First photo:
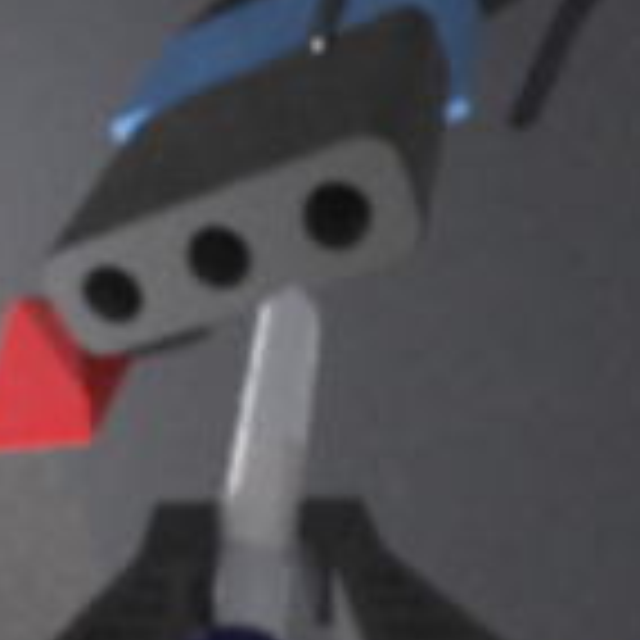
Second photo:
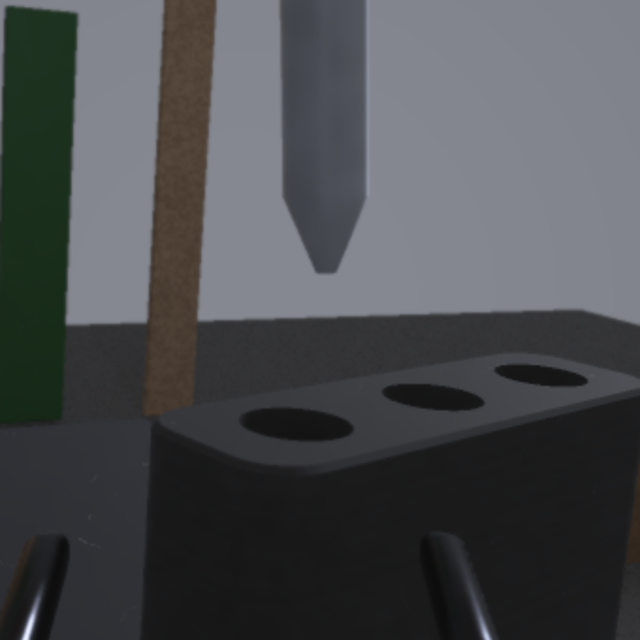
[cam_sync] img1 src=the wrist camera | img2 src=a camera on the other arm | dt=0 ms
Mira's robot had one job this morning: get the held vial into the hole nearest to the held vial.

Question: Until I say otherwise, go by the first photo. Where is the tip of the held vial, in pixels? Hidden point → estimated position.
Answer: (294, 292)
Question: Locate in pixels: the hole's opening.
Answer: (336, 216)
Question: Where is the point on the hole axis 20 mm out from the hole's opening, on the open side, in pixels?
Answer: (320, 268)
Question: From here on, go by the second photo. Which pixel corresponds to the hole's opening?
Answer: (296, 423)
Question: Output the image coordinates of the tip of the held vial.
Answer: (326, 272)
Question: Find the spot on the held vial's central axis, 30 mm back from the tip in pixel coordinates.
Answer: (324, 26)
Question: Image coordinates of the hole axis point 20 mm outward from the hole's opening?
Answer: (308, 260)
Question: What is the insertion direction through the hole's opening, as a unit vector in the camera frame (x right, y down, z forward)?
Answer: [-0.07, 0.98, 0.17]
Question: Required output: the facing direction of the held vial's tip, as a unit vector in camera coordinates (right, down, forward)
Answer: [0.02, 0.98, 0.22]
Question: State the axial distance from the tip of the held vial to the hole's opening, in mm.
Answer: 17.6 mm
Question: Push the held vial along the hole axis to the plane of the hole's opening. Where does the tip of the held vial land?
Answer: (315, 407)
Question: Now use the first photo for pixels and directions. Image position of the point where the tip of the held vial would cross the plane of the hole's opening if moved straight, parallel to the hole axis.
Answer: (309, 247)
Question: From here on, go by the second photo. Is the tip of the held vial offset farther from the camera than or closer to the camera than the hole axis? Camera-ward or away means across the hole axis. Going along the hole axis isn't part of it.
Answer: Farther
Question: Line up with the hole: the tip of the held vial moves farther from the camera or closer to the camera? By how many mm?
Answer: Closer, 8.2 mm
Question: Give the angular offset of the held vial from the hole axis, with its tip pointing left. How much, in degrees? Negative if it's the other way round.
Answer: -5
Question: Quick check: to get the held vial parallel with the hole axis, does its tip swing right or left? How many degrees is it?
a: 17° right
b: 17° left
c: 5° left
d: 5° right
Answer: c
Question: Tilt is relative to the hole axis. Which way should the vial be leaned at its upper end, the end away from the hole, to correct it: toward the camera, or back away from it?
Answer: Back away from it
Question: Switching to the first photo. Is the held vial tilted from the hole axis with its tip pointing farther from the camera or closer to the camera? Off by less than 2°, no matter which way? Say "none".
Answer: Farther
